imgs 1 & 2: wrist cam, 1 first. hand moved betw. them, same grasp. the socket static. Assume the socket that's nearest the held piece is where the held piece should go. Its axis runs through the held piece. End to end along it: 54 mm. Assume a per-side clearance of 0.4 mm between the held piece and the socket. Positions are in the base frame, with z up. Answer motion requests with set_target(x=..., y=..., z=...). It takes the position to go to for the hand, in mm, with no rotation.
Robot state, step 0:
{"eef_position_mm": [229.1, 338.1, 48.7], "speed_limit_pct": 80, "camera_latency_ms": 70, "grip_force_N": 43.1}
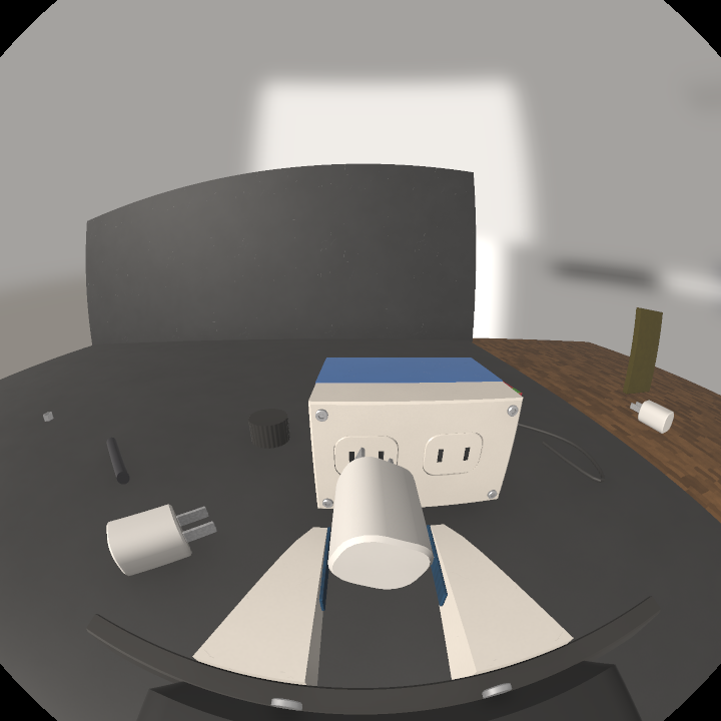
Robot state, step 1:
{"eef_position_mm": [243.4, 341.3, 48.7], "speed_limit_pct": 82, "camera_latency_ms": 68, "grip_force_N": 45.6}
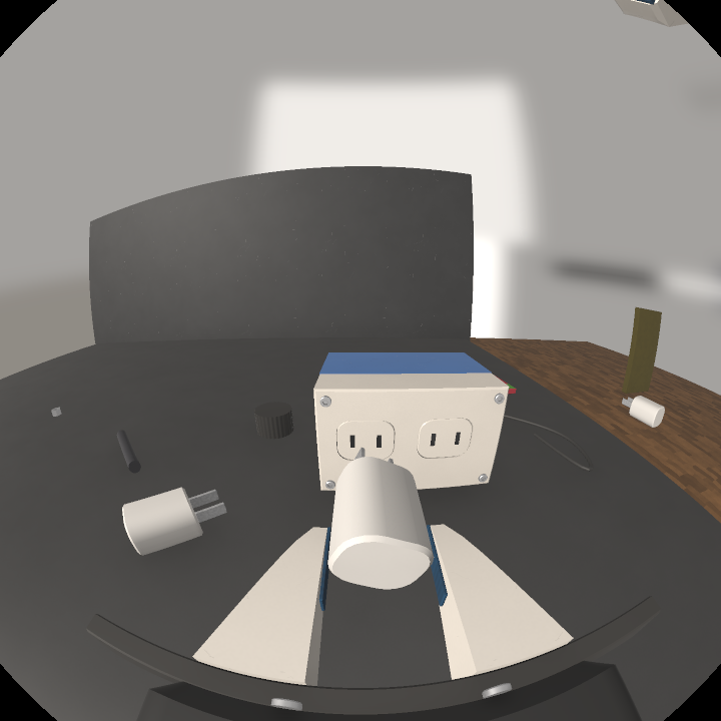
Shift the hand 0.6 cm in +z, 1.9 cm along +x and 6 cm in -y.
set_target(x=262.4, y=281.3, z=54.7)
